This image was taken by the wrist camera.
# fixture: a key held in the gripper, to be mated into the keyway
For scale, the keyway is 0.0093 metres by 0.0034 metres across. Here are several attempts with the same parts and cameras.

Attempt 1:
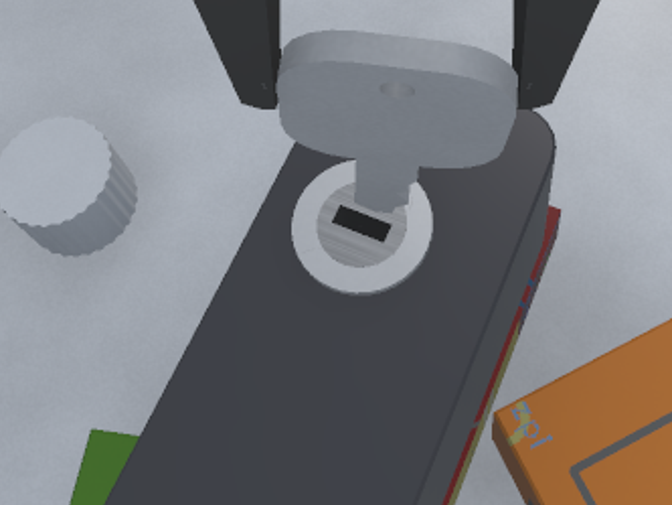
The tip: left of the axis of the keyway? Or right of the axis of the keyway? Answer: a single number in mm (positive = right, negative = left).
+4.2
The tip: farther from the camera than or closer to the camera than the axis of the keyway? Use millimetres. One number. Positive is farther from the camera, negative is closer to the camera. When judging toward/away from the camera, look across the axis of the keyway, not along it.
-2.7
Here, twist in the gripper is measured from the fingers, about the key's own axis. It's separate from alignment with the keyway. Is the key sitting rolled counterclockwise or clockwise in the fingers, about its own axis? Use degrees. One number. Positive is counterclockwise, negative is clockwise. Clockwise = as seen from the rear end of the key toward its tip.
-6
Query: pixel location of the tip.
(384, 203)
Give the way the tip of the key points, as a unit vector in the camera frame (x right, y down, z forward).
[-0.05, 0.43, 0.90]

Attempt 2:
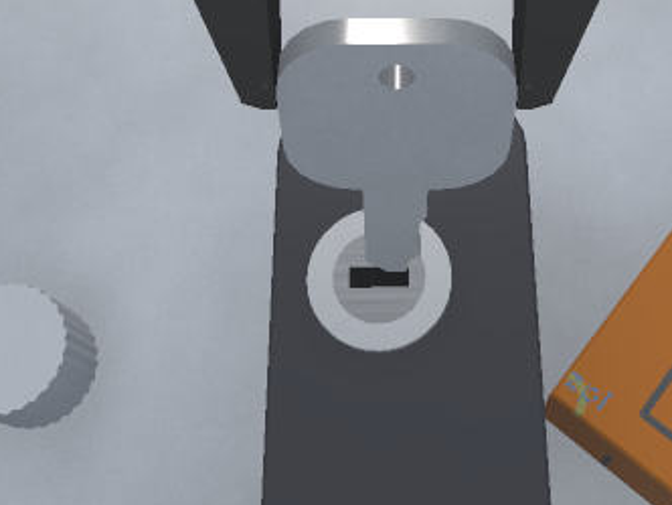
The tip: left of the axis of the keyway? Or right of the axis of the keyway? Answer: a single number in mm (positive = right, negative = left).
+3.1
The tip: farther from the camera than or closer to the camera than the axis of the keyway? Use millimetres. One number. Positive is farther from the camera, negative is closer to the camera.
-2.5
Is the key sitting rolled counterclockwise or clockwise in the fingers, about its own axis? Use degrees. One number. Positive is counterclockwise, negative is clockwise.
0
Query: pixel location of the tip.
(396, 263)
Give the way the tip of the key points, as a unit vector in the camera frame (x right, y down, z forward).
[0.00, 0.64, 0.77]

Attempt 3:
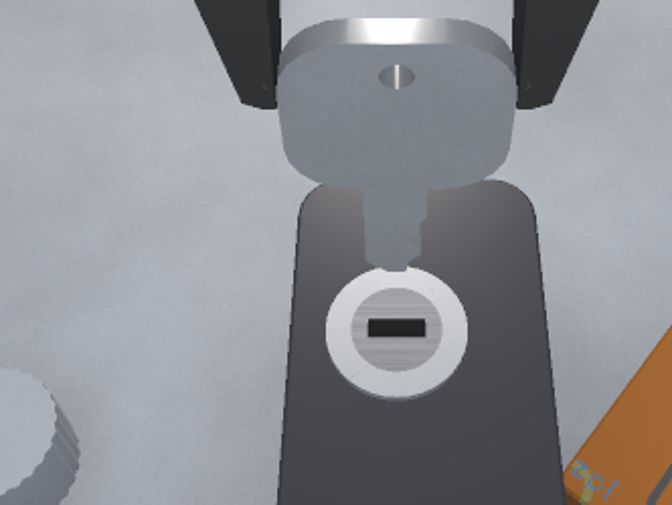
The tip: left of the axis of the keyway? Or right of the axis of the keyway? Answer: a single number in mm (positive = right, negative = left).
0.0
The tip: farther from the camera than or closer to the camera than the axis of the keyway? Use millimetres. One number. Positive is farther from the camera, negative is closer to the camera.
0.0
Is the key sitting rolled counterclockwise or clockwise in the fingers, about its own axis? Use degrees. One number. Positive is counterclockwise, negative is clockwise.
0
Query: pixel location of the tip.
(396, 263)
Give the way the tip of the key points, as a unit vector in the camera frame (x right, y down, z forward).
[0.00, 0.64, 0.77]

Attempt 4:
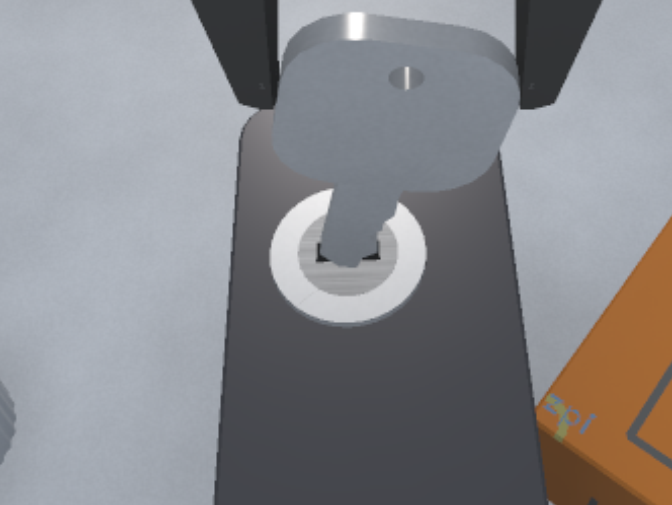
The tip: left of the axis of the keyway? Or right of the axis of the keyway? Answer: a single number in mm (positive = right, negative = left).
-0.1
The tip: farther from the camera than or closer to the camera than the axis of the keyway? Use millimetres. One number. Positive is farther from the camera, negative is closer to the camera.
-1.8
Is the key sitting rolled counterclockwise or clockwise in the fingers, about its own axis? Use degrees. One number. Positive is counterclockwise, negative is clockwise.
0
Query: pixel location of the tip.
(347, 258)
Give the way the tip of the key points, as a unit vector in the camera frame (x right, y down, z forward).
[-0.19, 0.62, 0.76]

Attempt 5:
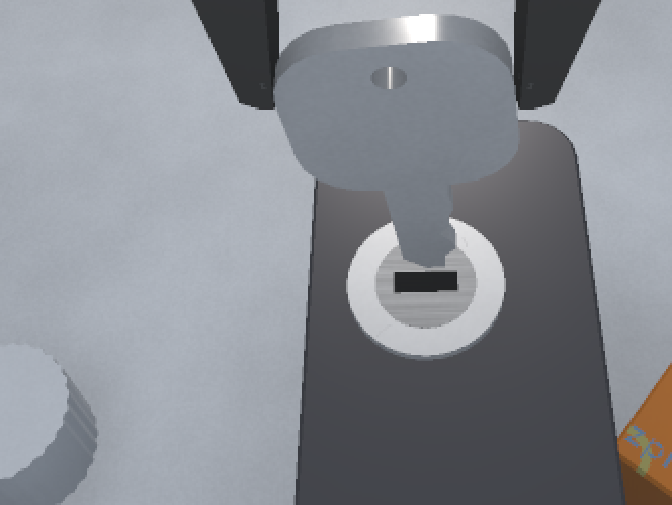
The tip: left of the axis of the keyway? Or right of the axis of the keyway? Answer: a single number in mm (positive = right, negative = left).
+1.7
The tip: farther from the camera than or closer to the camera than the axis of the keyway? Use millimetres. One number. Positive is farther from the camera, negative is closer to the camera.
+2.6
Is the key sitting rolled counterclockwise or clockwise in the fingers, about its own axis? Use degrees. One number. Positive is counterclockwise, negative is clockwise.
0
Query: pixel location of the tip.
(435, 258)
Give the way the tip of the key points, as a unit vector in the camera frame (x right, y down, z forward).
[0.15, 0.62, 0.77]

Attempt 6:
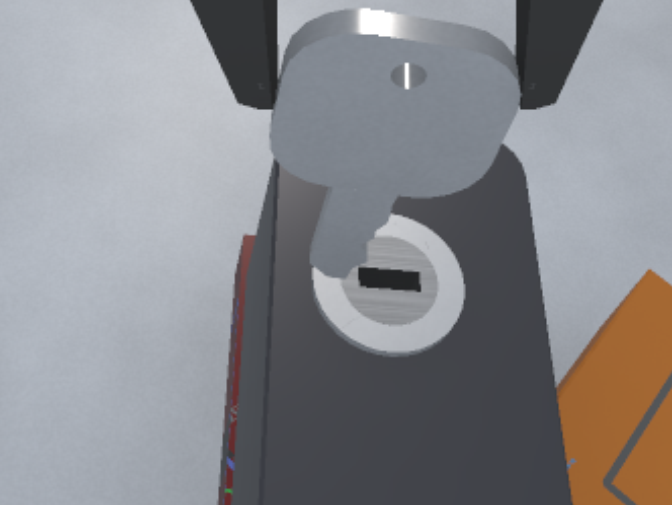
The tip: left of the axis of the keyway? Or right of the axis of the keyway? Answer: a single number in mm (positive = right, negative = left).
-7.7
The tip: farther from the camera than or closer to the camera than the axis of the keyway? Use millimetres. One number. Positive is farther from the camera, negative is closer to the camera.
-3.4
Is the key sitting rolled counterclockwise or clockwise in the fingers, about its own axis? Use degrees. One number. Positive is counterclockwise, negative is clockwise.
+1
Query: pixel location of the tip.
(336, 269)
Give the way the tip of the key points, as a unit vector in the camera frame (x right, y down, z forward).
[-0.23, 0.66, 0.72]

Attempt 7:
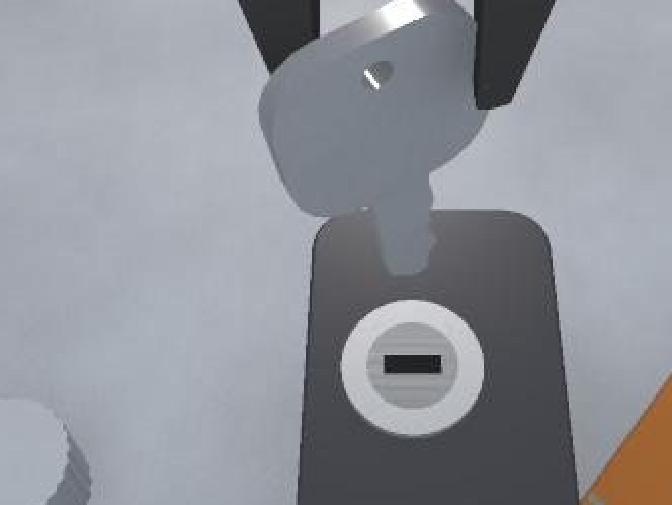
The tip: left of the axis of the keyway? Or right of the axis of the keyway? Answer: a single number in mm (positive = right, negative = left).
+0.1
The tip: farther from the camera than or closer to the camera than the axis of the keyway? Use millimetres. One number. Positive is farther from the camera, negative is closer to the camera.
+4.5
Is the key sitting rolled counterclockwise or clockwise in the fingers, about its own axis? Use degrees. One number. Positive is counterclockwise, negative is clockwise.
+29
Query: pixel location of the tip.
(415, 263)
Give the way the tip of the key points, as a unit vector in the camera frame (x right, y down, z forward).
[0.13, 0.64, 0.76]

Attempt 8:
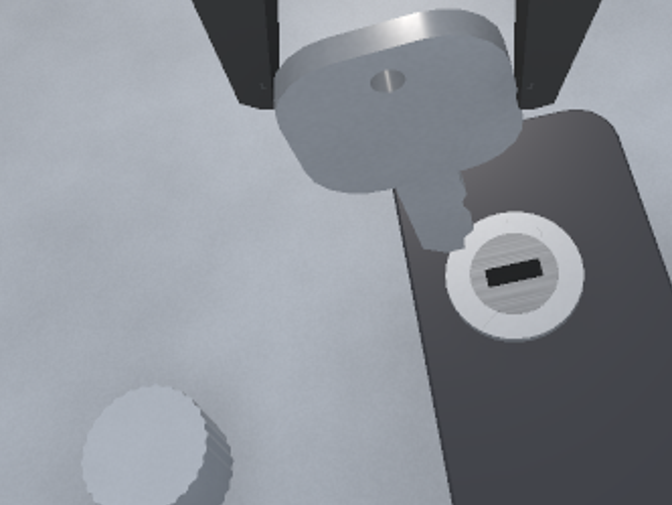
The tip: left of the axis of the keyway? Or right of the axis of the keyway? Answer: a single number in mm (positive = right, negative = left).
-8.3
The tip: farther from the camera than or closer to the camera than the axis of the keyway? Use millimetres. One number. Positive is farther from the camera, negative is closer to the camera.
-4.4
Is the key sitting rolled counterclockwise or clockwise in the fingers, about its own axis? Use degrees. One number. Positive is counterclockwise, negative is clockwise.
+9
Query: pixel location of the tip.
(454, 242)
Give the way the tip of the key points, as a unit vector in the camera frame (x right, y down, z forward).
[0.22, 0.56, 0.80]
